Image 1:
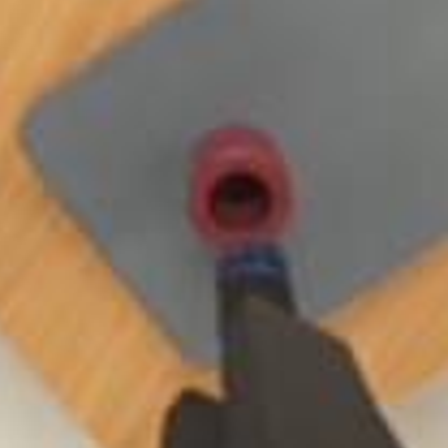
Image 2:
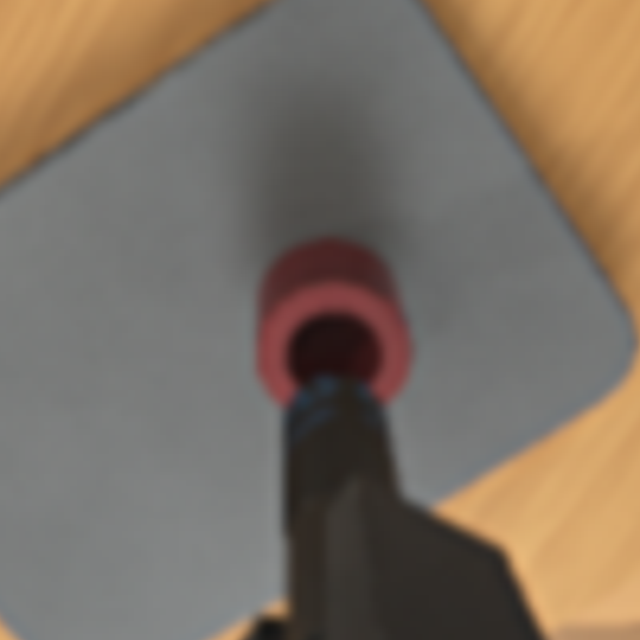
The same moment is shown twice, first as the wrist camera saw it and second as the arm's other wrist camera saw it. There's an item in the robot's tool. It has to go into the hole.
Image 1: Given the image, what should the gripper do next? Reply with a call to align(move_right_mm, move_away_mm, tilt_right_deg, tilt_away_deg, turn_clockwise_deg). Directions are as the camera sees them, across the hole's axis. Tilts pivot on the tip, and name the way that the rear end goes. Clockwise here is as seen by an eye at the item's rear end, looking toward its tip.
align(-0.6, -1.9, 0, 0, 0)
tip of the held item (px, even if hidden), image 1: [251, 268]
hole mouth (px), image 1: [239, 202]
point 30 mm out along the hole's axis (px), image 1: [248, 283]
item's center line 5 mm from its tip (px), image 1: [253, 283]
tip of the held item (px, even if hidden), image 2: [334, 423]
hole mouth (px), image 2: [334, 356]
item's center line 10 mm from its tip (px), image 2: [339, 470]
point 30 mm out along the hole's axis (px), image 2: [347, 480]
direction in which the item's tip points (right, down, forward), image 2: [0.00, -0.24, 0.97]
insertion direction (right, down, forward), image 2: [0.00, -0.24, 0.97]
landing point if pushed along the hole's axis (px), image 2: [326, 341]
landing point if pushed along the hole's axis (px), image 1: [244, 212]
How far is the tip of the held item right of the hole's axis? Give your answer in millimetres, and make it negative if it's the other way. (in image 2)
-1
